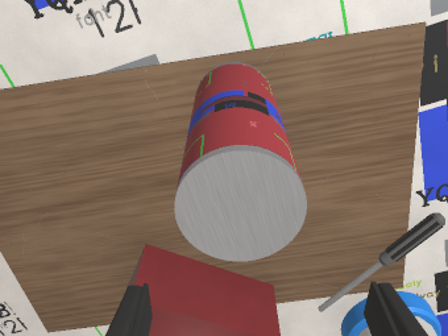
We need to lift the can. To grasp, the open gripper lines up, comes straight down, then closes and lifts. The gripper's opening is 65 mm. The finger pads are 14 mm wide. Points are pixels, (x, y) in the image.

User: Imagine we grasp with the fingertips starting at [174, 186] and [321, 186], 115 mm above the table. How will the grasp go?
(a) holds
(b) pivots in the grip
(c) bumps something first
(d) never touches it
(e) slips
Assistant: a
